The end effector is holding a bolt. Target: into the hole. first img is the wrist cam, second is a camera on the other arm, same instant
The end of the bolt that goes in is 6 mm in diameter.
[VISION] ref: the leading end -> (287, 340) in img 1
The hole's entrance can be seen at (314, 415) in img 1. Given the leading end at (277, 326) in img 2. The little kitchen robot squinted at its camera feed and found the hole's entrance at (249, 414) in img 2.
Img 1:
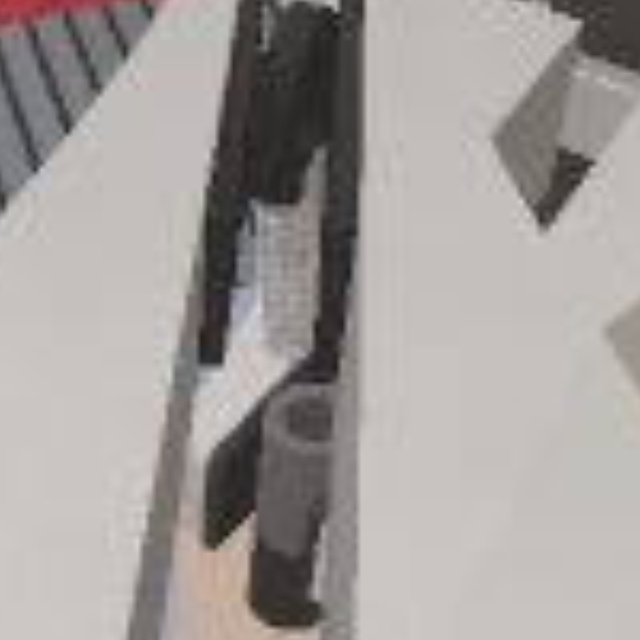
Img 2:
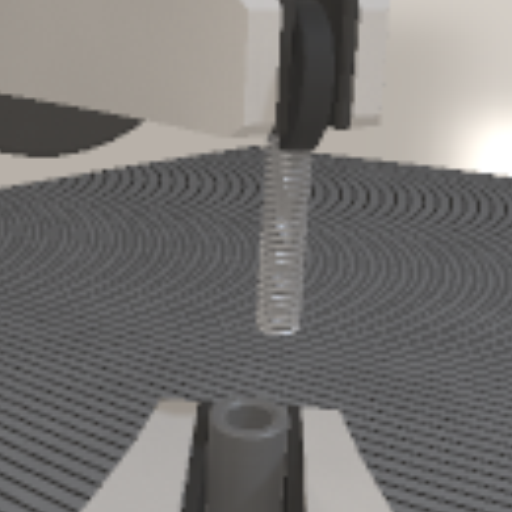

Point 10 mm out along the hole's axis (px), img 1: (322, 354)
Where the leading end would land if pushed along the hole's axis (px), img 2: (271, 406)
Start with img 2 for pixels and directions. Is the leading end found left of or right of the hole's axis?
Right
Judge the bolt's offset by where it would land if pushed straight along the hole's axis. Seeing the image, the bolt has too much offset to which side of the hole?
The right
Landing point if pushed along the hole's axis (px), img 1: (279, 416)
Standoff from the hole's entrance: 12.2 mm
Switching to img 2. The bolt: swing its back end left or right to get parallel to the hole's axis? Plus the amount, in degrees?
0°
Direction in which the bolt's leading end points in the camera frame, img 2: [-0.05, 0.96, 0.28]
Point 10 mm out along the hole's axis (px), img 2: (252, 348)
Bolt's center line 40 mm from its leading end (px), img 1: (296, 41)
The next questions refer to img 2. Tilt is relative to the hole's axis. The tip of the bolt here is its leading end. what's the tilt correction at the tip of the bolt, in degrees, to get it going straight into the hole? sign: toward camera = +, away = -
-5°
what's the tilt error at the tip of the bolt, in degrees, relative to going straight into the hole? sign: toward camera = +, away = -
+5°
